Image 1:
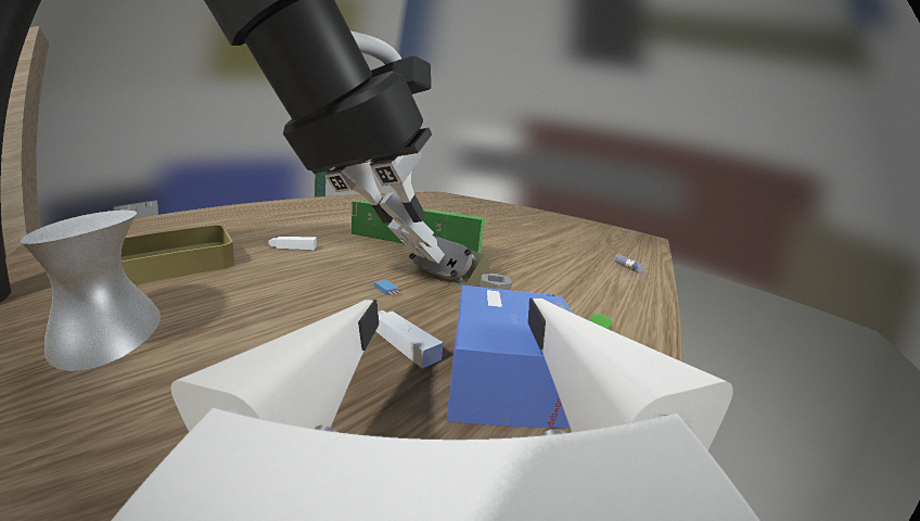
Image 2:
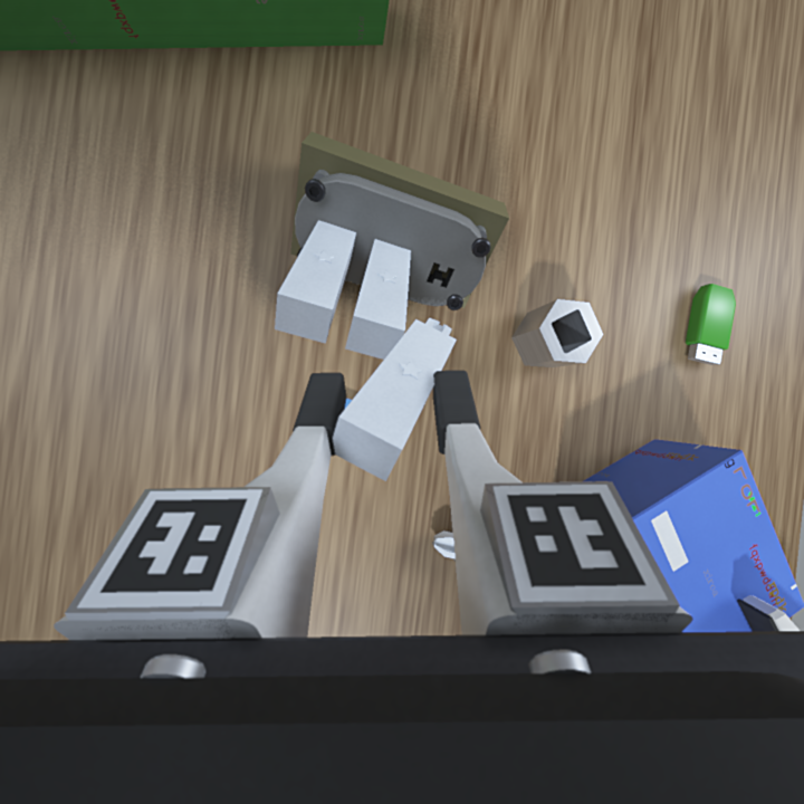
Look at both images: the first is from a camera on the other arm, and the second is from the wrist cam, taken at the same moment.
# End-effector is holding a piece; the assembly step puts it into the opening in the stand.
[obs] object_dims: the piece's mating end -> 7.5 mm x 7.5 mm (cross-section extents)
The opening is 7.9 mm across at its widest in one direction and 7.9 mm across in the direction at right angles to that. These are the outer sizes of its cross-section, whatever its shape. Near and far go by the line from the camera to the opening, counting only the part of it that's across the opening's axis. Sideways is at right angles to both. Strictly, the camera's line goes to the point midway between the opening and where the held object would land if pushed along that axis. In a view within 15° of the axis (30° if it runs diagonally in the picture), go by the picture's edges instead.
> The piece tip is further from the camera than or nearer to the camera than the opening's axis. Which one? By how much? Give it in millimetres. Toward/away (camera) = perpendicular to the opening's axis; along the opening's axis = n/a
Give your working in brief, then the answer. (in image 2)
Image 2: tip at (439, 327), opening at (440, 275)
Image 1: tip at (435, 246), opening at (451, 263)
Let g be the gap along the axis, d the offset away from image 2's camera, and s the offset to the right in image 2
s ≈ -0.3 mm
In image 2 it looks 15.4 mm out along the axis: 0.48 g + 0.88 d = 15.4
In image 1 it looks 19.2 mm out along the axis: 0.69 g - 0.49 d - 0.53 s = 19.2
Solving: g = 28.8 mm, d = 1.8 mm
Answer: 1.8 mm further
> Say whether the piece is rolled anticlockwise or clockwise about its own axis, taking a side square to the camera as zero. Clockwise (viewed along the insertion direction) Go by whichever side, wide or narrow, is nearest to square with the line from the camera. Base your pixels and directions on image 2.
anticlockwise
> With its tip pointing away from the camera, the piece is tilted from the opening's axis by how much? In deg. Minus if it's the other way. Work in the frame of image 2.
10
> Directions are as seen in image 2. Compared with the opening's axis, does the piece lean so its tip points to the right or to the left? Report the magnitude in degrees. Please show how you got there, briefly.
Tip at (439, 327)
50 mm back along its center line: (376, 429)
If it were straight, that would be at (440, 460)
The difference has a component of 62.3 px to the left
At about 4.52 px/mm, that's 62.3 / 4.52 = 13.8 mm
Its back end leans asin(13.8 / 50) = 16° that way, so its tip points to the right
Answer: 16 degrees right
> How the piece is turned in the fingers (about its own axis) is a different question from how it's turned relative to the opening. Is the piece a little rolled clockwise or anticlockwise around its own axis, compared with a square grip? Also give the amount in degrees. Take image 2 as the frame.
20 degrees clockwise
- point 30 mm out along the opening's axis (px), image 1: (435, 243)
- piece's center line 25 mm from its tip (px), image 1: (414, 225)
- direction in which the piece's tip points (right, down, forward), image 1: [0.63, 0.62, 0.47]
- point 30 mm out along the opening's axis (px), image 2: (440, 324)
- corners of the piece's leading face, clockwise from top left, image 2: (437, 320), (446, 325), (442, 333), (433, 329)
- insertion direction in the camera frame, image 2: [0.06, -0.73, 0.68]
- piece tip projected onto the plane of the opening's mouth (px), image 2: (439, 280)
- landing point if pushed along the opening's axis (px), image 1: (451, 264)
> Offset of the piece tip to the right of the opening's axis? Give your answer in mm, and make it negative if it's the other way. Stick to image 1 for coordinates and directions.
-1.5
